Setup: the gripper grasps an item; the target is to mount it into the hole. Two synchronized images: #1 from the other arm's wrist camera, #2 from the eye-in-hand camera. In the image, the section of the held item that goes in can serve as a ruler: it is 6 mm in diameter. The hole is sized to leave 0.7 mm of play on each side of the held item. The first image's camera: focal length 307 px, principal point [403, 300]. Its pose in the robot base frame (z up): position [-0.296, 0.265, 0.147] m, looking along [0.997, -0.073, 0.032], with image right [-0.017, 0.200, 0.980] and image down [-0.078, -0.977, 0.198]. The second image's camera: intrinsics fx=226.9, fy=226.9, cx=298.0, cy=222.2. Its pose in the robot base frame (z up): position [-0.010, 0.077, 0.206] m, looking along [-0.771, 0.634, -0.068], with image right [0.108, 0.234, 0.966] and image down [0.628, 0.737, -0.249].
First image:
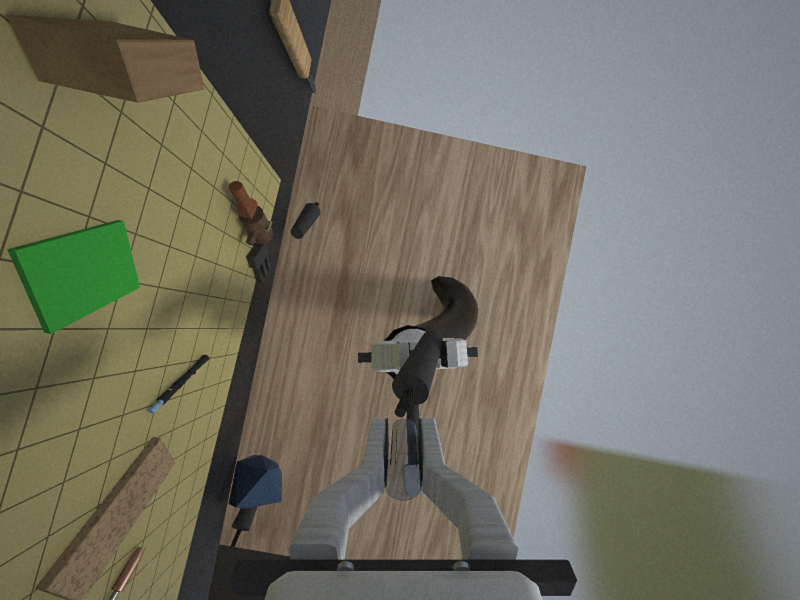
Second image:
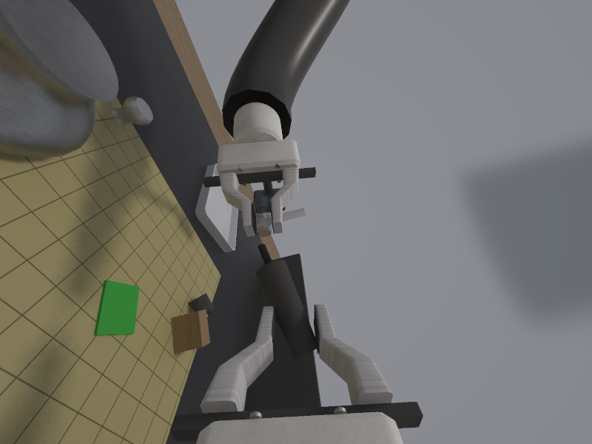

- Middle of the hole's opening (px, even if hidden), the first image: [404, 427]
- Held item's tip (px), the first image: [399, 413]
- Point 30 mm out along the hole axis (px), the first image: [404, 387]
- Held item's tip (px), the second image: [261, 245]
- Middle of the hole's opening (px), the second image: [264, 233]
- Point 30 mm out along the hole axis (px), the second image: [267, 269]
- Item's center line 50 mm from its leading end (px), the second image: [287, 307]
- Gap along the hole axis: 11.3 mm
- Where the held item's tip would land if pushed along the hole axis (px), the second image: [260, 232]
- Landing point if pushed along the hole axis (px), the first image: [398, 430]
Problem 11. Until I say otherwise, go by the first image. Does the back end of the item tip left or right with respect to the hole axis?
Right
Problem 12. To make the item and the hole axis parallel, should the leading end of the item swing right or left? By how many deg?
Right, 17°
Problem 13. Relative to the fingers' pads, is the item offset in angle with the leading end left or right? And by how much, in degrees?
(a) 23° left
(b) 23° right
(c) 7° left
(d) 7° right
a
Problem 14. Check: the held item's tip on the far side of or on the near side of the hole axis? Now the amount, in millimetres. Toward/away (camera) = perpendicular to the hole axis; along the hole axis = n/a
Far side, 2.0 mm
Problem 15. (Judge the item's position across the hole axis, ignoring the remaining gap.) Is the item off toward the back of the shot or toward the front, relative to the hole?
Toward the back
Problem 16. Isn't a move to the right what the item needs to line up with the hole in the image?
Yes
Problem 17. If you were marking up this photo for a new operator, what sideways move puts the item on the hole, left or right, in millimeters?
Right, 2.7 mm
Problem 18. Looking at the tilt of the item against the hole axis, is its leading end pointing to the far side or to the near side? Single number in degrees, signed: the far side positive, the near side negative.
0
